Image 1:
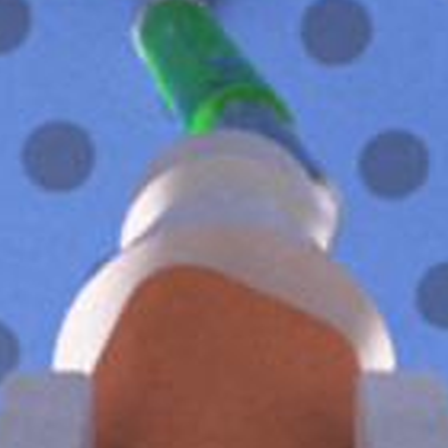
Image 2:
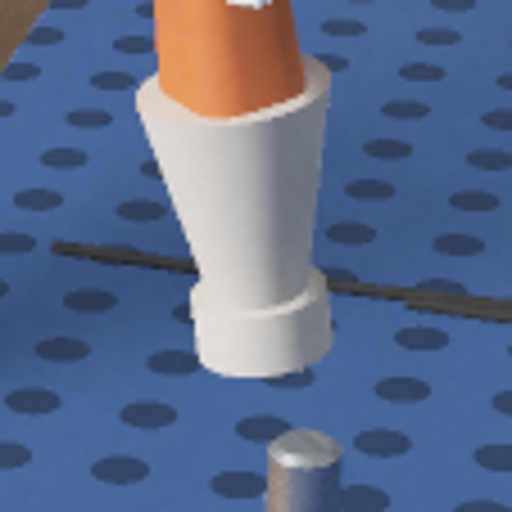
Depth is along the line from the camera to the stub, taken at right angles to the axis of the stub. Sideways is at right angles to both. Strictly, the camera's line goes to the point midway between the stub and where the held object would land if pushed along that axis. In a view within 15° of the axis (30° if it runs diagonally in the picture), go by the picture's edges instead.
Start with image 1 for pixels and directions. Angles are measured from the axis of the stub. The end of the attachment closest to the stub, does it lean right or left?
It leans right.

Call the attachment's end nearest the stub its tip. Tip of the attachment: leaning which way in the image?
Right

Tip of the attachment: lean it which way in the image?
Left

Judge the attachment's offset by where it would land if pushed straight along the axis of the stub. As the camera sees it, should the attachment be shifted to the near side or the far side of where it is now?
the far side

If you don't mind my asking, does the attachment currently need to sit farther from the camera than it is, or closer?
farther

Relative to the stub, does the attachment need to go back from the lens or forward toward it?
Back from the lens, 7 mm.

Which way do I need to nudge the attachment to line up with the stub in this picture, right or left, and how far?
Right, 7 mm

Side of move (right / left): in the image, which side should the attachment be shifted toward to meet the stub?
Right
